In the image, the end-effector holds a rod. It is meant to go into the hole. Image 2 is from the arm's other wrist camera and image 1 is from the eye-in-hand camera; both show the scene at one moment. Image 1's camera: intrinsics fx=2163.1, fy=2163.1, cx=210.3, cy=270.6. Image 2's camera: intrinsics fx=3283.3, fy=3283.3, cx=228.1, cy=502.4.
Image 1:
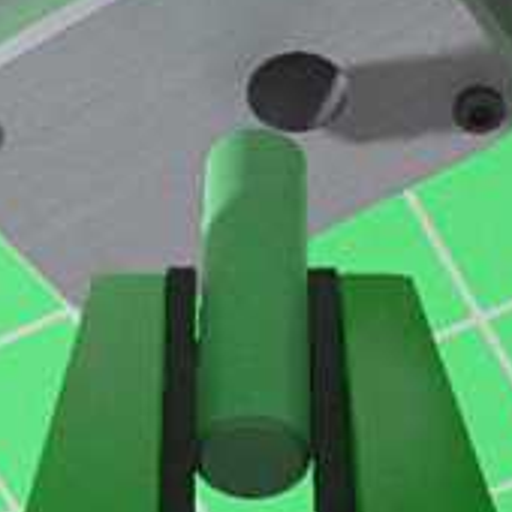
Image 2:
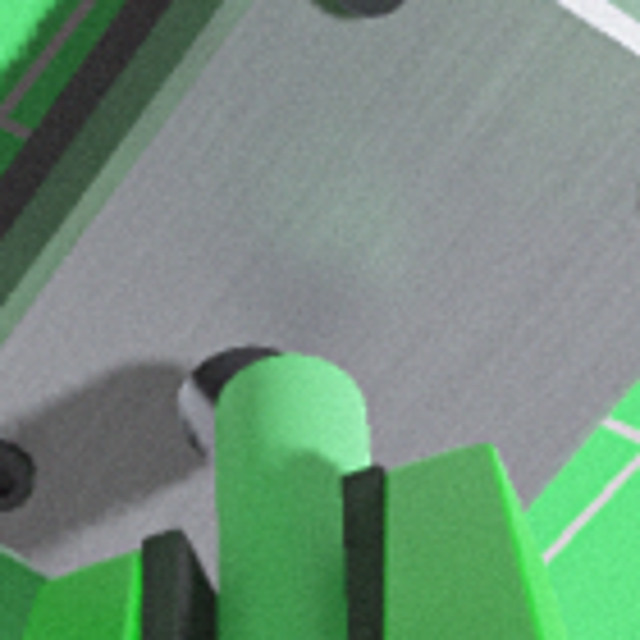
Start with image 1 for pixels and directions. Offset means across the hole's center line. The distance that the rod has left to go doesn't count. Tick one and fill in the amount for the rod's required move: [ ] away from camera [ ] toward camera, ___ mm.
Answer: Toward camera, 2.5 mm
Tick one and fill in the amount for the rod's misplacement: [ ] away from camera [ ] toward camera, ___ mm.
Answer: Away from camera, 2.5 mm
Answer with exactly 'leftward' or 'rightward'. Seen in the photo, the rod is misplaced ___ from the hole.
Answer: leftward
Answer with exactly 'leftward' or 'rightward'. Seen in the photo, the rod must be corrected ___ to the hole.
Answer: rightward
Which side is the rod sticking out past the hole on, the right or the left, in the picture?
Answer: left
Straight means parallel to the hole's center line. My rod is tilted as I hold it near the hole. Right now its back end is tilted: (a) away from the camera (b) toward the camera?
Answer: b
